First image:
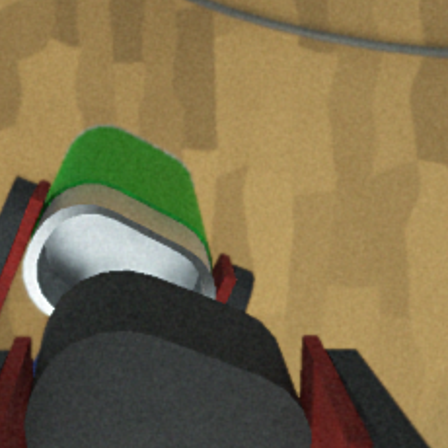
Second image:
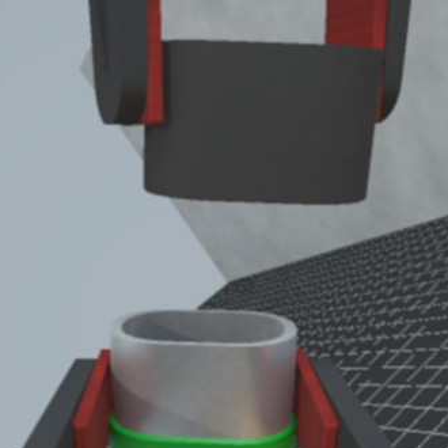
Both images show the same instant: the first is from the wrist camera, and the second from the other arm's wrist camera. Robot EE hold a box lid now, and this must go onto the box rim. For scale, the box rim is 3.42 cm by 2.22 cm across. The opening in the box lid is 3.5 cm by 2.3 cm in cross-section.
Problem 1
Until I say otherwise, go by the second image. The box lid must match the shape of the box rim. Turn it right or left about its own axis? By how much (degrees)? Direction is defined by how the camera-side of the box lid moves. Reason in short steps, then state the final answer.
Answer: Across its leading end, its midline runs from (143,188) to (362,196)
Matched to the box rim, that would run from (144,187) to (364,197)
So it's rolled about 5° right
So: left, 5°
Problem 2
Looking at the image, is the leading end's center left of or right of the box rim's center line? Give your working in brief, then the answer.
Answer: Leading end at (253,192), box rim at (202,326)
Gap along the axis ≈ 24.5 mm
Pushed straight on, it lands at (249,329)
Its miss has a component of 46.3 px right
Scale that way ≈ 5.46 px/mm
Offset = 46.3 / 5.46 = 8.5 mm
So: right
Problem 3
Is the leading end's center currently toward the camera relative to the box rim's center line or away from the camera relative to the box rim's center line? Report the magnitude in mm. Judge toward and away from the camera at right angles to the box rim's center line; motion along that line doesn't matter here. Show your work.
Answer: The second image: leading end at (253,192), box rim at (202,326)
The first image: leading end at (163,364), box rim at (120,284)
Let g be the gap along the axis, d the offset away from the second image's camera, and s the offset to the right in the second image
s ≈ 8.5 mm
In the second image it looks 23.0 mm out along the axis: 0.96 g + 0.29 d - 0.01 s = 23.0
In the first image it looks 11.7 mm out along the axis: 0.31 g - 0.89 d + 0.35 s = 11.7
Solving: g = 24.4 mm, d = -1.3 mm
So: toward, 1.3 mm
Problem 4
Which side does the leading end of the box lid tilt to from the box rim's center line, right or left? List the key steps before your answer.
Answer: Leading end at (253,192)
20 mm back along its center line: (261,67)
If it were straight, that would be at (256,67)
The difference has a component of 4.5 px right
At about 6.2 px/mm, that's 4.5 / 6.2 = 0.7 mm
Its rear end leans asin(0.7 / 20) = 2° that way, so its leading end points left
So: left
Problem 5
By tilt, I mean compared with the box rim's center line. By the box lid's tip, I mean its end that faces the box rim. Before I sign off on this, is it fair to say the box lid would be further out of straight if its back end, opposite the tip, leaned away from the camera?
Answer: No
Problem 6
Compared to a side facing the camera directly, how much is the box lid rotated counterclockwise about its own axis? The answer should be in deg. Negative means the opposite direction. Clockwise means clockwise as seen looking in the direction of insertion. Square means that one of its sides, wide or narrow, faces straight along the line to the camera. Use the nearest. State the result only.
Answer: 6
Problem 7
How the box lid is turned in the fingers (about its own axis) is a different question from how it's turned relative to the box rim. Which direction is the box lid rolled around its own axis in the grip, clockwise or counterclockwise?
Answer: clockwise
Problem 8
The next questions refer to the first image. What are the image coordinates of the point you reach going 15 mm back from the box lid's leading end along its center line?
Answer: (167,411)
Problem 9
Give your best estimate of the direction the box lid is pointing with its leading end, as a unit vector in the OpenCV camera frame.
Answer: [-0.03, -0.34, 0.94]
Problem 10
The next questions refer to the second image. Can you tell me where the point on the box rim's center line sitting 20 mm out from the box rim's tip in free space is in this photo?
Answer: (203,217)
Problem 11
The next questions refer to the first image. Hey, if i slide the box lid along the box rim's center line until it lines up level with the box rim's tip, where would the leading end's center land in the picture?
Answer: (160,311)
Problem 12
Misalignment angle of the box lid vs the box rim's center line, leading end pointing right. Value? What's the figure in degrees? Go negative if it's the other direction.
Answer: -1
